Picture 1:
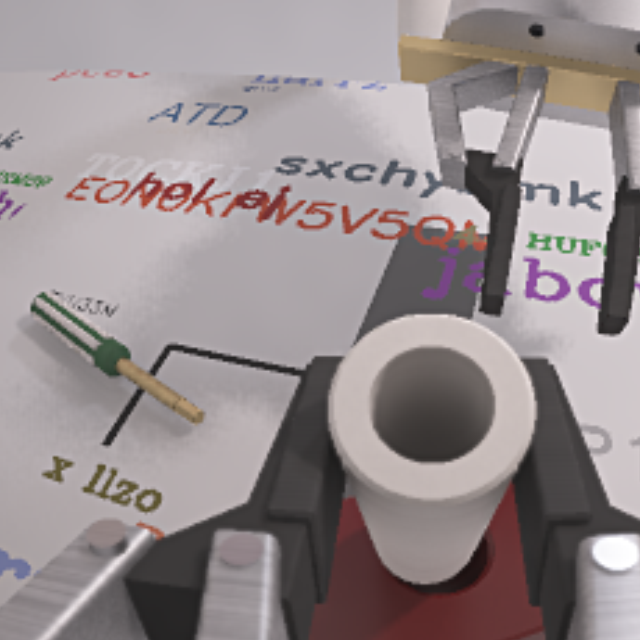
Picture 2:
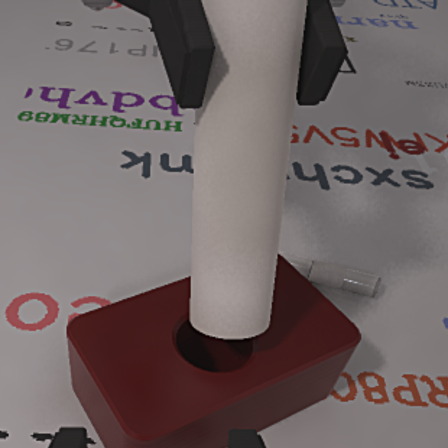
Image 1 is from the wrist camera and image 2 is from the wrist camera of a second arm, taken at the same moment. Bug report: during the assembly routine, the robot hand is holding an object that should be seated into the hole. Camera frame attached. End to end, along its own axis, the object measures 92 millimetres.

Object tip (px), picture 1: (425, 534)
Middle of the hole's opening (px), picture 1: (438, 547)
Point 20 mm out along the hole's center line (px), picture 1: (440, 507)
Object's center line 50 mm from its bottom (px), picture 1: (427, 487)
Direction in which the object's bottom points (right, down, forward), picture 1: [0.00, 0.55, 0.83]
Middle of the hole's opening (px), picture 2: (215, 338)
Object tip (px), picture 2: (229, 319)
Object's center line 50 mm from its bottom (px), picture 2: (241, 152)
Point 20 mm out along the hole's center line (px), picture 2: (225, 294)
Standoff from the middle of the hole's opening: 8.0 mm
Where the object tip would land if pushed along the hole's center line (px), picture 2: (225, 336)
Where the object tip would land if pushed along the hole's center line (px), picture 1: (425, 549)
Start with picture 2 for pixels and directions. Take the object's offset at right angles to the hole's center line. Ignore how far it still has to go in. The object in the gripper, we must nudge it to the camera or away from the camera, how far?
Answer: To the camera, 1.9 mm.
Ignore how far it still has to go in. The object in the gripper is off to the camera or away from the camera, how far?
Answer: Away from the camera, 1.9 mm.
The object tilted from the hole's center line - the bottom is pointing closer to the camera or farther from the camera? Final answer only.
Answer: Closer
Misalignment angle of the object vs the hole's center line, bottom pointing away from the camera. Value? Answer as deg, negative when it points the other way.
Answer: -18
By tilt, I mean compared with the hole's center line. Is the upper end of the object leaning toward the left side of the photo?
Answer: Yes
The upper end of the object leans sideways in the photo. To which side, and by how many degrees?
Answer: Left, 9°
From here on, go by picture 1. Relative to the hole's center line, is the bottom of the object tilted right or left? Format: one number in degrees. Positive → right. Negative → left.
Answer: -1
